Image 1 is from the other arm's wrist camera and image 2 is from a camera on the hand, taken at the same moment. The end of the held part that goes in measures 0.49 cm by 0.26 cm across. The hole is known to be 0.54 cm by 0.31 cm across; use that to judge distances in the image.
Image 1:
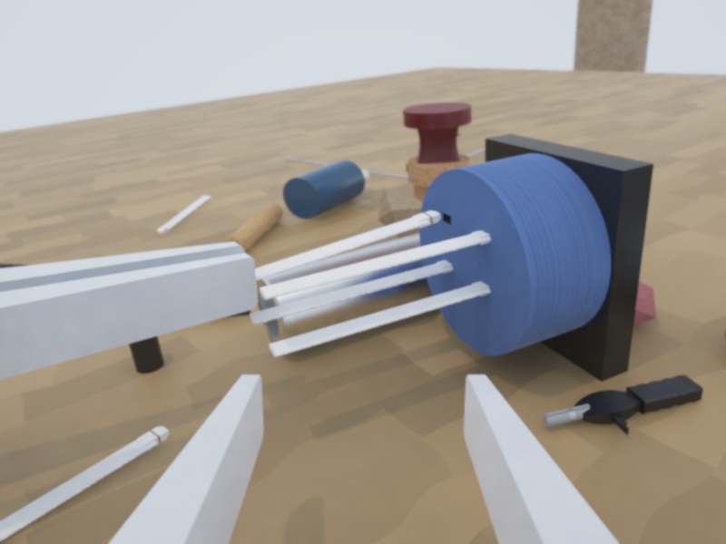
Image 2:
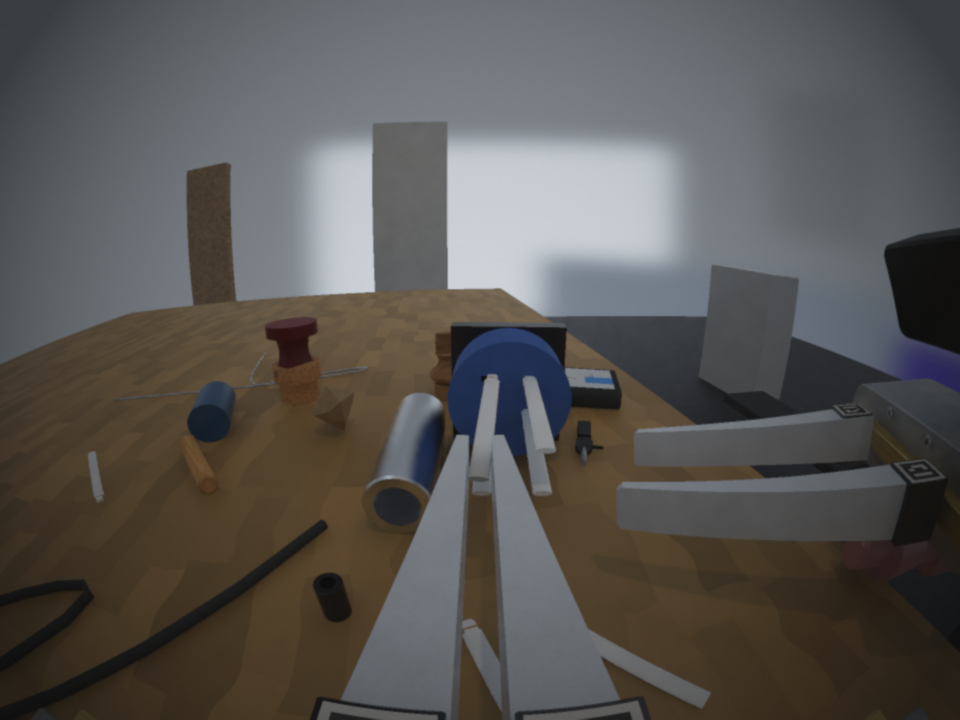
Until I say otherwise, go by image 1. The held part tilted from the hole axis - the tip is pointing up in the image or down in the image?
Up
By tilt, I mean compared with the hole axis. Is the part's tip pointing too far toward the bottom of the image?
No
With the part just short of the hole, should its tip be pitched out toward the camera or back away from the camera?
Back away from the camera
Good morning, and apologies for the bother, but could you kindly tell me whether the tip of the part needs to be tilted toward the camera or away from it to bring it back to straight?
Away
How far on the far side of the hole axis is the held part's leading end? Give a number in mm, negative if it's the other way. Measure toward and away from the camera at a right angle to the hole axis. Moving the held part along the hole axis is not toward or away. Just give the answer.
-4.3
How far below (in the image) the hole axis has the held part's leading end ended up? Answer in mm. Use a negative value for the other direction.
-1.9
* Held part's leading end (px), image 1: (438, 214)
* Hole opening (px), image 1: (446, 218)
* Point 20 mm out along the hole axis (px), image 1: (395, 230)
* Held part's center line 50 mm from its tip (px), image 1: (298, 260)
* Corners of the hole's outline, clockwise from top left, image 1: (442, 212), (451, 216), (451, 225), (442, 220)
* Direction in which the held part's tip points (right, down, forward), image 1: [0.91, -0.31, 0.27]
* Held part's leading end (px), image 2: (492, 376)
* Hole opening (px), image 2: (486, 378)
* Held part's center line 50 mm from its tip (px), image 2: (485, 432)
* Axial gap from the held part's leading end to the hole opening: 5.4 mm
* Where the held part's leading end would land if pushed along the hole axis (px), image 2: (492, 372)
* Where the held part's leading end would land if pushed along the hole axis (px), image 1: (451, 211)
